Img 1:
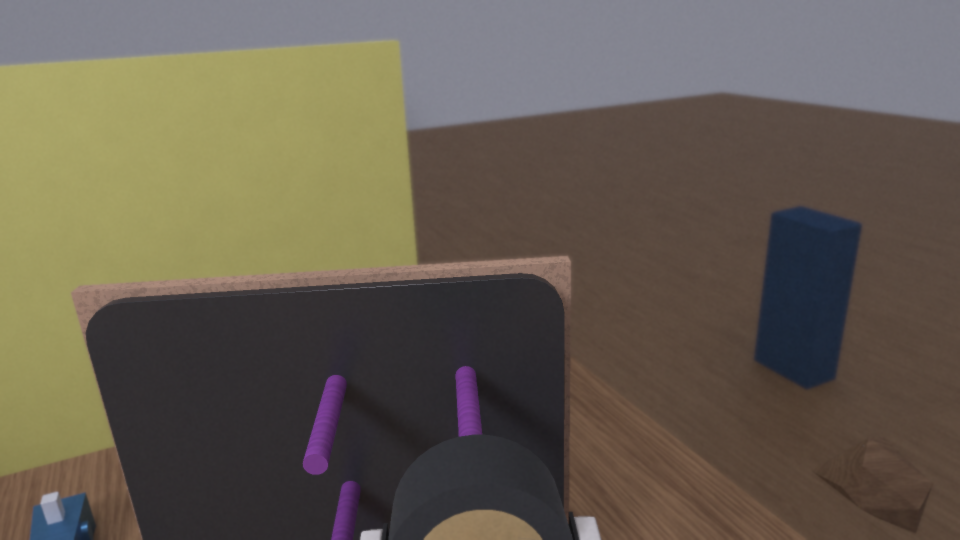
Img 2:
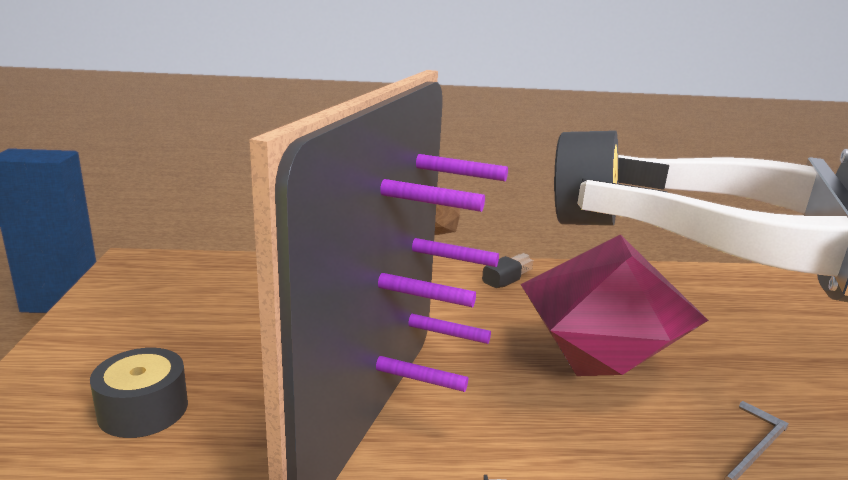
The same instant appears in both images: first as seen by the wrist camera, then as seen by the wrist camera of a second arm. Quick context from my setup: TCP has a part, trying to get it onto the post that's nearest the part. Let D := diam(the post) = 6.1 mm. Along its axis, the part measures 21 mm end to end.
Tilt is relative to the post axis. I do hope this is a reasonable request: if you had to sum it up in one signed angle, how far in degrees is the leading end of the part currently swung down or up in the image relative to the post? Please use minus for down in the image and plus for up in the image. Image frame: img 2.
-8°
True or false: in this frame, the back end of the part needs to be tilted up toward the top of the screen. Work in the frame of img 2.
False
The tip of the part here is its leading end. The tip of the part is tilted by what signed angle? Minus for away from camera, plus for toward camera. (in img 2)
-3°
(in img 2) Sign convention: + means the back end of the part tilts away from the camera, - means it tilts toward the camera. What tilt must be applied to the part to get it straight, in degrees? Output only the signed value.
+3
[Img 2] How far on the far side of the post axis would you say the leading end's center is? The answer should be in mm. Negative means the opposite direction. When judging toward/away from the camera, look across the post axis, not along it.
0
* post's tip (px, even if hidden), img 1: [472, 453]
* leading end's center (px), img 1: [476, 509]
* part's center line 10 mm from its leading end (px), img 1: [479, 537]
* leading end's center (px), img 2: [560, 178]
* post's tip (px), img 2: [506, 174]
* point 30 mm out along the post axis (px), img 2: [581, 185]
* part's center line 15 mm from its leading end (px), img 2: [600, 178]
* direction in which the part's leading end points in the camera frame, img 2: [-0.94, -0.03, 0.34]
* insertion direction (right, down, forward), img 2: [-0.94, -0.17, 0.28]
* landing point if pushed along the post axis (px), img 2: [506, 170]
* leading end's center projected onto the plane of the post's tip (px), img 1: [471, 448]
